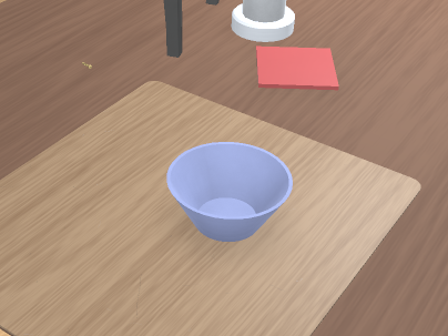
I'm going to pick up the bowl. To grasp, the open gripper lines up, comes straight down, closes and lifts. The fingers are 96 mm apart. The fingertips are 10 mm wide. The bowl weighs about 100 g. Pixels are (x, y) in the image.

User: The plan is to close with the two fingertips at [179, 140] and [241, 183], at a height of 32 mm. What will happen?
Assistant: It swings in the fingers, since they grip too far from its center of mass.
